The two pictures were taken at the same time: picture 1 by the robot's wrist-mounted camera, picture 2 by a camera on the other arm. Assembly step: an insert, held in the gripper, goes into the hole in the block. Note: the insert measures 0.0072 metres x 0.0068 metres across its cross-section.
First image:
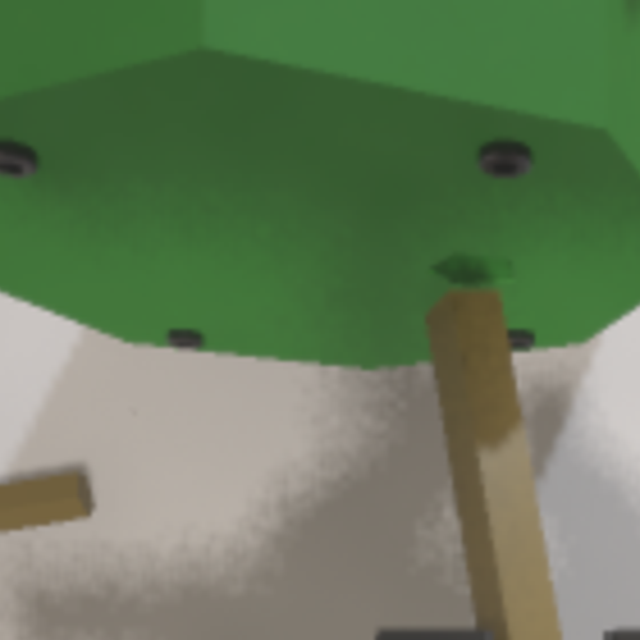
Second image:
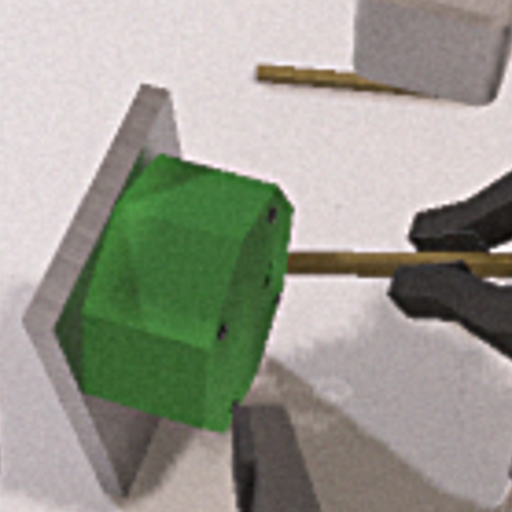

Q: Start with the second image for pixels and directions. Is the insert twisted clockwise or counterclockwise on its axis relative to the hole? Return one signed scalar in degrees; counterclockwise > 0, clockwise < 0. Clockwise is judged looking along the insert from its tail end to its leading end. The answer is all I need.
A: 0
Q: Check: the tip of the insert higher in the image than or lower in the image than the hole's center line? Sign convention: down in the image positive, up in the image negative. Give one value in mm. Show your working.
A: Leading end at (290, 264), hole at (269, 274)
Gap along the axis ≈ 6.6 mm
Pushed straight in, it lands at (267, 258)
Its miss has a component of 15.0 px up in the image
Scale that way ≈ 3.56 px/mm
Offset = 15.0 / 3.56 = 4.2 mm
Answer: -4.2
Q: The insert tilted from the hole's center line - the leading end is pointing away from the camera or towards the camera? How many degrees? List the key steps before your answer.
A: If it were straight, the insert would be seen about 79° from end-on
It's seen about 74° from end-on
Its tail end leans 79 - 74 = 5° towards the camera, so its leading end points away from the camera
Answer: Away, 5 degrees
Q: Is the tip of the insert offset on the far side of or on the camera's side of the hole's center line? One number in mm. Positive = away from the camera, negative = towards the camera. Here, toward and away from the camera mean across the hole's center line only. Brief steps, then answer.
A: The second image: leading end at (290, 264), hole at (269, 274)
The first image: leading end at (466, 308), hole at (474, 270)
Let g be the gap along the axis, d the offset away from the second image's camera, and s the offset downward in the second image
s ≈ -4.2 mm
In the second image it looks 4.9 mm out along the axis: 0.98 g + 0.21 d = 4.9
In the first image it looks -0.6 mm across the axis (right is positive): 0.54 d - 0.84 s = -0.6
Solving: g = 6.6 mm, d = -7.6 mm
Answer: -7.6
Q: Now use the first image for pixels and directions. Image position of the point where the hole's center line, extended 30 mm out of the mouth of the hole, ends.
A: (473, 581)
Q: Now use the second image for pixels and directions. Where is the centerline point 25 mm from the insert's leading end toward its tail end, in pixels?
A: (379, 265)
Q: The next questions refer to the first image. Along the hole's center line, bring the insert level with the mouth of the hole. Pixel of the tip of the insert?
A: (467, 235)
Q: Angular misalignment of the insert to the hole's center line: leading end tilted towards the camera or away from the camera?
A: Away
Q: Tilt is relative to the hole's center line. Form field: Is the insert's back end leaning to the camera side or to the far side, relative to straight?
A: The back end leans 13° to the camera side.
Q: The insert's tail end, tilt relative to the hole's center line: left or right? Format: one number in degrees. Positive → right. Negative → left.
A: 9
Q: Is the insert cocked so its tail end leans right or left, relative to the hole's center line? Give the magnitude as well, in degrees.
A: Right, 9 degrees
